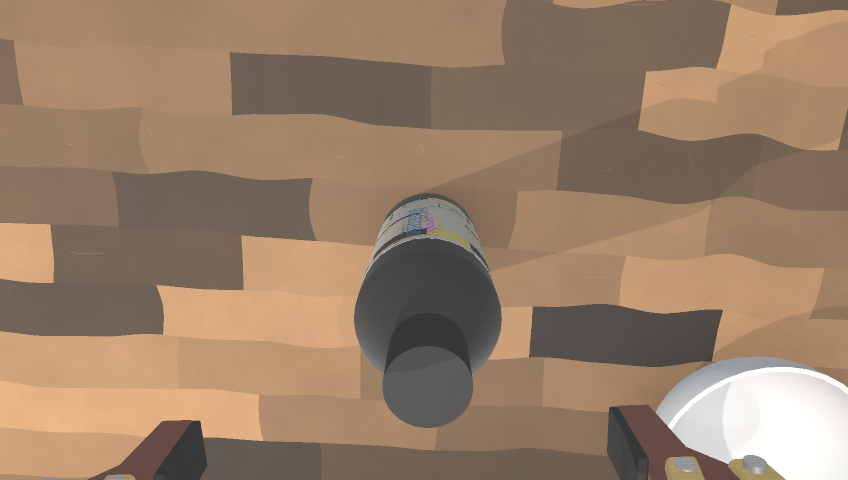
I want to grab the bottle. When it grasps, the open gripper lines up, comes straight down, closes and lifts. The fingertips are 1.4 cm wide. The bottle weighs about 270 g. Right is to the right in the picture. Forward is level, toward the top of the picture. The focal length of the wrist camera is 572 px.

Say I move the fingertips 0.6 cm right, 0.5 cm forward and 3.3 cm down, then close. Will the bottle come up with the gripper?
Yes.

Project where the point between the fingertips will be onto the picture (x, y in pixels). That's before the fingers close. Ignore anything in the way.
(427, 363)
